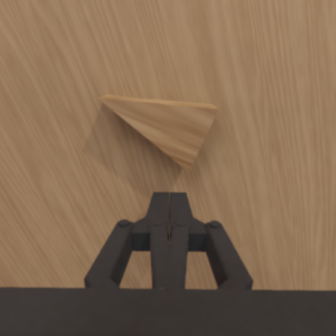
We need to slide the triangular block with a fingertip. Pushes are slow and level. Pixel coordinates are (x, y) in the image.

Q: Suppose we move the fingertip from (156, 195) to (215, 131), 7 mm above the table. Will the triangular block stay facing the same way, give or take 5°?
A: No.
